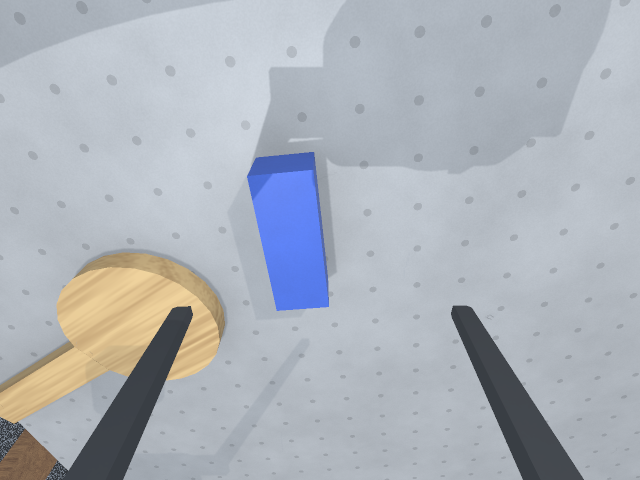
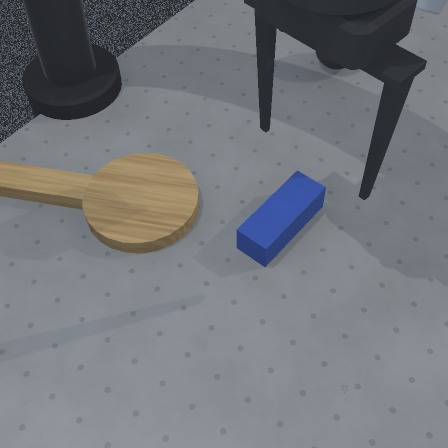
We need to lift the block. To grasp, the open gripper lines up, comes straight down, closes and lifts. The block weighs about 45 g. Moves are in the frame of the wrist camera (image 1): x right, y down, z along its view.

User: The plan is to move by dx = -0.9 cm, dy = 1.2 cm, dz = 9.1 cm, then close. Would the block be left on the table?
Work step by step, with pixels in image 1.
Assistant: Open fingertips: (235, 299) and (377, 298)
Their height above the table: 0.6 cm
Way in: clear.
Between the pads: nothing. They close 0.6 cm to the side of it.
Answer: Yes

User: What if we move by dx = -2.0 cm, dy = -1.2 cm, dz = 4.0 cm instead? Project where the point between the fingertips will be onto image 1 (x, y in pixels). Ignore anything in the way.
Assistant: (275, 264)

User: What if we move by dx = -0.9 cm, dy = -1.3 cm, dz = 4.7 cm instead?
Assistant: (300, 260)

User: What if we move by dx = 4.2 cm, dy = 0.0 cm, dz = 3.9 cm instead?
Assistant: (419, 291)

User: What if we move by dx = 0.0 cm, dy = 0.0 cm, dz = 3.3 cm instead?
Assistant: (321, 293)

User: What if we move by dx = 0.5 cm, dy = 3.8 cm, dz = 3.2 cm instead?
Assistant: (332, 387)

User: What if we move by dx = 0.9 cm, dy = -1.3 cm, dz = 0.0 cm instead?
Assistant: (349, 270)

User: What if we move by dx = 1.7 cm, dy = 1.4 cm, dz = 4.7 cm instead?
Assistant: (358, 320)

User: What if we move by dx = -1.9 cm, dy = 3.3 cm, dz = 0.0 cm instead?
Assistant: (263, 413)
